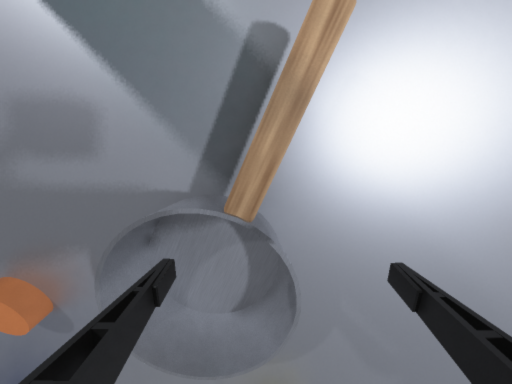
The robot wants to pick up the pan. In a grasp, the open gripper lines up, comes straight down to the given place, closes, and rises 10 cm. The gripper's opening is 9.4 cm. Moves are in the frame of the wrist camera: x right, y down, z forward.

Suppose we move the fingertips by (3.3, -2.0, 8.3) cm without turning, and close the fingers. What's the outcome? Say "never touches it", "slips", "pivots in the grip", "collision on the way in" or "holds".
collision on the way in
